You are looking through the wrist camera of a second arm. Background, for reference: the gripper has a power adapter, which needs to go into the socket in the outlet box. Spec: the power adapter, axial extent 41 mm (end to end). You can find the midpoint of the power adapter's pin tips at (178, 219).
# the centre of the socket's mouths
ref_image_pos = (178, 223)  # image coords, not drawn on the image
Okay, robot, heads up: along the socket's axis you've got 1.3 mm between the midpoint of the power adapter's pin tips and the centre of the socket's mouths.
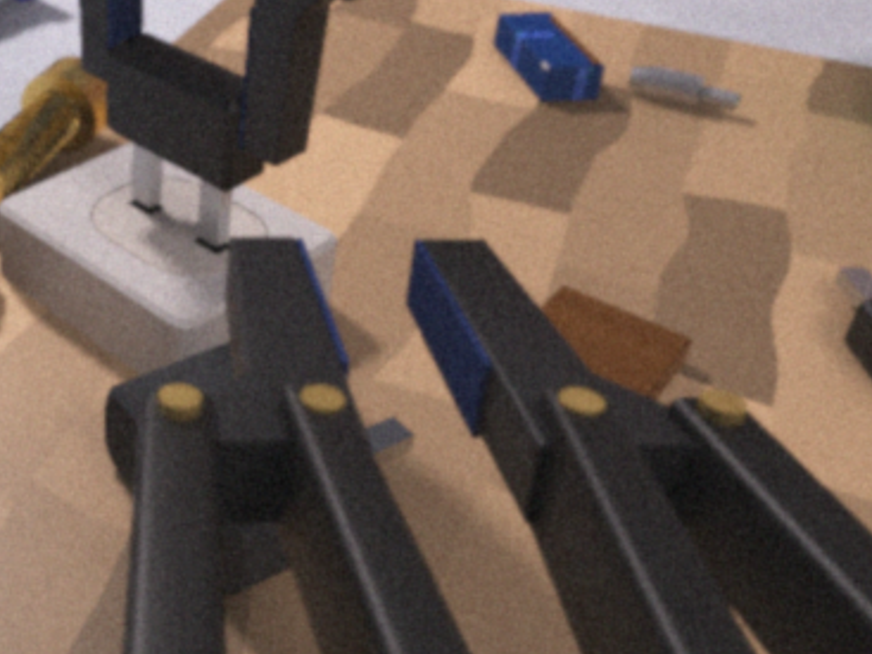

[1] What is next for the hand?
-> It's lined up and straight, so push it straight in.
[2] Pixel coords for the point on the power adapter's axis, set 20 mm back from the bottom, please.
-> (182, 146)
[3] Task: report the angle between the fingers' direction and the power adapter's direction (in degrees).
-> 0
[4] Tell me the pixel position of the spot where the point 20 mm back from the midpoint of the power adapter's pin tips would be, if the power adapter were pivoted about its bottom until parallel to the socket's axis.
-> (182, 146)
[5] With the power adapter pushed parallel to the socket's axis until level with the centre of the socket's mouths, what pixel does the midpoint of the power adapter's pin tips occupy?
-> (178, 224)
